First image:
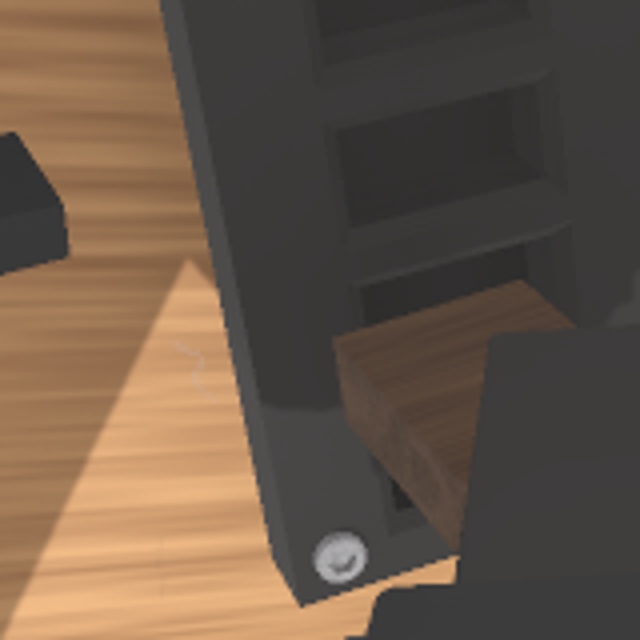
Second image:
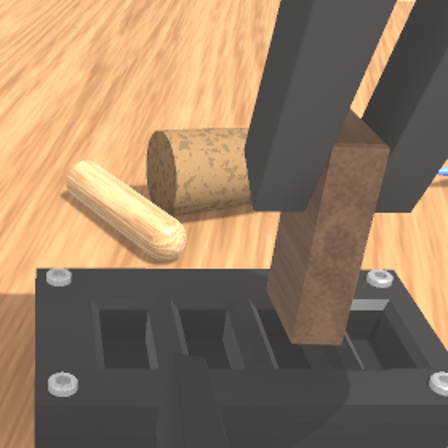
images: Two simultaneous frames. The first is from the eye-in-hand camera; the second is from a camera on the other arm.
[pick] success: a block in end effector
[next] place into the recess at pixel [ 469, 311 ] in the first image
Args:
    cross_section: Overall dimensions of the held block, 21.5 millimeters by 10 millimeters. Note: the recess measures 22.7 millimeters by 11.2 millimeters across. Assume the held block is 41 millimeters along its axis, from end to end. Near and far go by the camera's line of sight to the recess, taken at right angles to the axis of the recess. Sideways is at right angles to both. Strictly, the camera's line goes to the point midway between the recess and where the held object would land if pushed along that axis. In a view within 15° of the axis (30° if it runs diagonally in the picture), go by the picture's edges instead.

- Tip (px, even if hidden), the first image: (432, 347)
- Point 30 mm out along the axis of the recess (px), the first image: (583, 432)
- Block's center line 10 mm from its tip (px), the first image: (473, 388)
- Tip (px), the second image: (301, 317)
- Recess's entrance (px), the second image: (294, 331)
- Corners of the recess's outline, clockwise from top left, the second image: (258, 303), (306, 303), (334, 363), (280, 363)
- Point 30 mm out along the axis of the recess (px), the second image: (319, 207)
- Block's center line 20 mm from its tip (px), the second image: (320, 229)
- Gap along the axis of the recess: 8.6 mm
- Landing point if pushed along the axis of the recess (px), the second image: (294, 352)
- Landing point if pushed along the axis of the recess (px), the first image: (404, 315)

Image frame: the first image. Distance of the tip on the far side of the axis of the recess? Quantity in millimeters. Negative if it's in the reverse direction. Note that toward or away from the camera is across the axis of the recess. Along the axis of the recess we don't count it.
-5.3

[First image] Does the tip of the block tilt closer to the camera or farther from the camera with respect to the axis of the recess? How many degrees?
3° closer

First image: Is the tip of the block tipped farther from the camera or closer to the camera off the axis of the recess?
Closer

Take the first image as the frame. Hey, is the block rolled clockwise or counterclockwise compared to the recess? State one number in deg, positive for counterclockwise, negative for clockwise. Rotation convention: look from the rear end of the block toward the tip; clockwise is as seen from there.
0

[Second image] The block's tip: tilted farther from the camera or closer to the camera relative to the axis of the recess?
Closer

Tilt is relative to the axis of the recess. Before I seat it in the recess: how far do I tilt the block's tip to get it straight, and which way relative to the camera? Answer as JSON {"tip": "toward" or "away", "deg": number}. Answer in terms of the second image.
{"tip": "away", "deg": 3}
